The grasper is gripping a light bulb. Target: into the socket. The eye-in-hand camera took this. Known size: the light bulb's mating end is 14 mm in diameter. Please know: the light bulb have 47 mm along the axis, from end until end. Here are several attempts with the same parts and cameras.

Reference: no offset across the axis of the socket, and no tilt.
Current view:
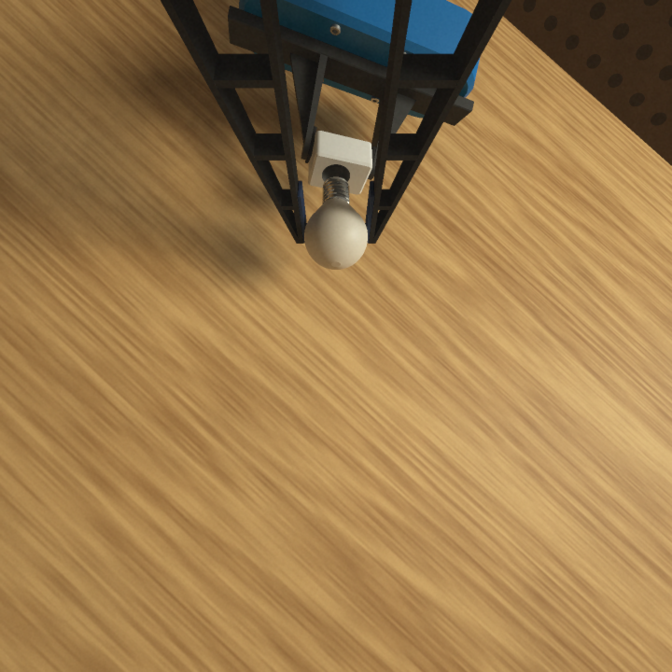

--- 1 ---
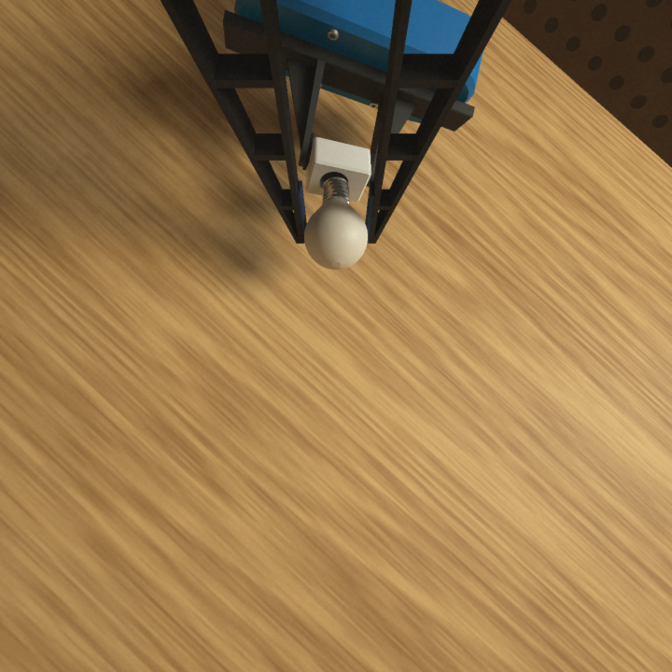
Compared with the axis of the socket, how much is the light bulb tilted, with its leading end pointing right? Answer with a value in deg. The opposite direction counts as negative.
0

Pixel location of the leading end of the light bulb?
(335, 186)

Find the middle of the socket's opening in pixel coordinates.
(333, 183)

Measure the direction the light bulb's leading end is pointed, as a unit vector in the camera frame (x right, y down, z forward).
[0.00, -0.93, 0.37]

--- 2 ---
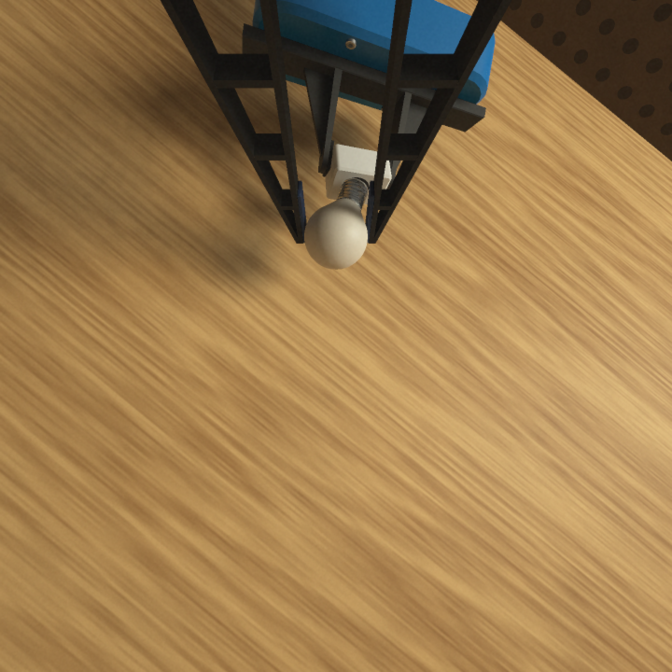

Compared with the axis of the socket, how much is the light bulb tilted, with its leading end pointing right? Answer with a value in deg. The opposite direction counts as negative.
+22

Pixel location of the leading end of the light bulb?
(355, 188)

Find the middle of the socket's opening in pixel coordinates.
(355, 188)

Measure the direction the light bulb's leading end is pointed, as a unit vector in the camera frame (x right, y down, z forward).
[0.32, -0.88, 0.34]

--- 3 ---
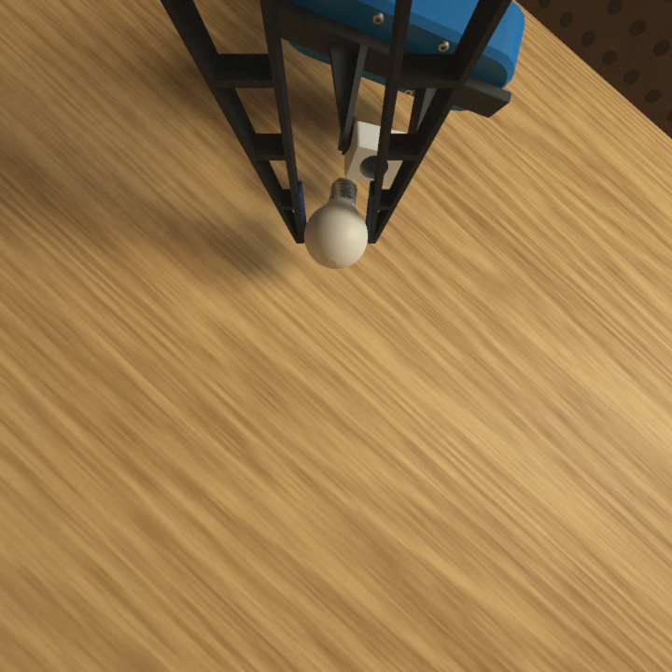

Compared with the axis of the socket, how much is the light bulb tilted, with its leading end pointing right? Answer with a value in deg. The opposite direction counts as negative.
+8

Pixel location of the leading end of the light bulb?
(344, 187)

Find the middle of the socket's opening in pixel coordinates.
(374, 167)

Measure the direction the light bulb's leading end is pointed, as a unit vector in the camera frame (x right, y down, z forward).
[0.14, -0.91, 0.40]
